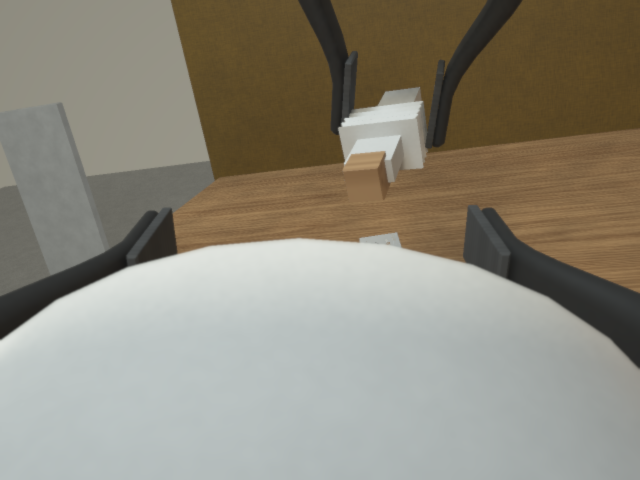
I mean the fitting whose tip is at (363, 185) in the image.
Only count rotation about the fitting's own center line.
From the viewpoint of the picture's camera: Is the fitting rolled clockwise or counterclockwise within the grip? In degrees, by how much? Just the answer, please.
counterclockwise, 15°
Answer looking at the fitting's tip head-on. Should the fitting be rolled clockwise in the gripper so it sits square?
yes
